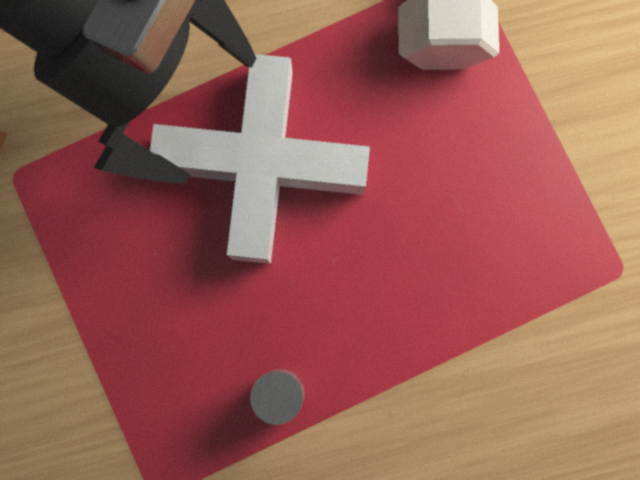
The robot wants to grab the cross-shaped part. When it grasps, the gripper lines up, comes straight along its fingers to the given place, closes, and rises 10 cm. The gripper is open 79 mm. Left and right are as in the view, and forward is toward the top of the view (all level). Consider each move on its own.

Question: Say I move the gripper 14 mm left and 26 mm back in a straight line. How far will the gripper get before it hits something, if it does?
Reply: All the way

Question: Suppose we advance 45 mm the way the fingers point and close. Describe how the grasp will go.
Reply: A finger hits the cross-shaped part on the way in.

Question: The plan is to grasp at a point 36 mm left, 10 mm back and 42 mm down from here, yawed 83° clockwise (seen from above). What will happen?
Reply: A finger hits the cross-shaped part on the way in.

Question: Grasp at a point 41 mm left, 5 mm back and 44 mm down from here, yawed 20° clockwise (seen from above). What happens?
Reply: It slips out as the fingers close.

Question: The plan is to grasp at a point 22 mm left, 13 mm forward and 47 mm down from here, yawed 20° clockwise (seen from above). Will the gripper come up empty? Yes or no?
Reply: Yes

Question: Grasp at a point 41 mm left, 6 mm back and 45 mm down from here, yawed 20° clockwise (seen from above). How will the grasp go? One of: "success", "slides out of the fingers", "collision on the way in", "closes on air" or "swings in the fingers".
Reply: slides out of the fingers
